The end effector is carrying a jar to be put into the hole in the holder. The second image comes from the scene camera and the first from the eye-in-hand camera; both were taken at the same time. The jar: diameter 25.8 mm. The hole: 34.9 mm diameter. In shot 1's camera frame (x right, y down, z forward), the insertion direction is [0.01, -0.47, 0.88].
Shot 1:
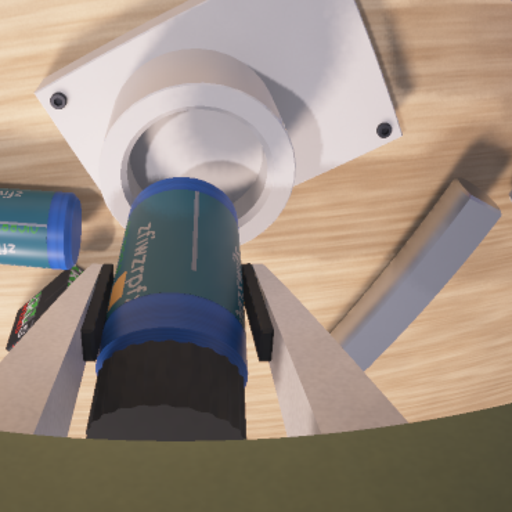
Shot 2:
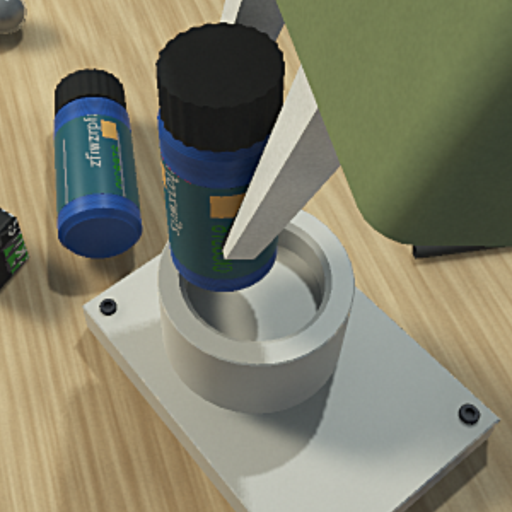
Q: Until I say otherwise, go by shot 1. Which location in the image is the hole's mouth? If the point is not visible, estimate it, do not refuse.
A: [197, 177]
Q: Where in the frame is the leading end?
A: [183, 219]
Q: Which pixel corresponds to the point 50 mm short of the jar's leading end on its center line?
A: [170, 391]
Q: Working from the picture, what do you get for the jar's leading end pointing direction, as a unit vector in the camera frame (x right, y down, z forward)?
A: [0.06, -0.48, 0.88]
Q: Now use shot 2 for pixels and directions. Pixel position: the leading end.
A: [223, 252]
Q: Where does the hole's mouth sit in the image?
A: [254, 275]
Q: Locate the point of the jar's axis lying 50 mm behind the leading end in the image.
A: [220, 105]
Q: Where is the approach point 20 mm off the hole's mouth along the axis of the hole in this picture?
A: [257, 229]
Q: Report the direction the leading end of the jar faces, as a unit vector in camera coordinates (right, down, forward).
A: [0.11, 0.65, 0.75]
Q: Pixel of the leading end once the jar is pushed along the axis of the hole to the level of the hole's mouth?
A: [223, 268]
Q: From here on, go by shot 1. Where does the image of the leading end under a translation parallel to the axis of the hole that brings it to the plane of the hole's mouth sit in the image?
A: [183, 202]
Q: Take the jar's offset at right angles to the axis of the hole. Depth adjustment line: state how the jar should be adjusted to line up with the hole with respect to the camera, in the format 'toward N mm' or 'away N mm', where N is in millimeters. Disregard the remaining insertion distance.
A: toward 7 mm
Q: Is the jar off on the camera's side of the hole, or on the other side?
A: the other side
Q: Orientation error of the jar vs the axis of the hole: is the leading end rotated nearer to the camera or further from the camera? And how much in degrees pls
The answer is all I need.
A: 0°
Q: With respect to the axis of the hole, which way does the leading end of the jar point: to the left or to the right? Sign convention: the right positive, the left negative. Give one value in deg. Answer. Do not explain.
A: 3
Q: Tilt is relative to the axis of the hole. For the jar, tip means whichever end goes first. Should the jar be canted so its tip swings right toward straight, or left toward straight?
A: Left
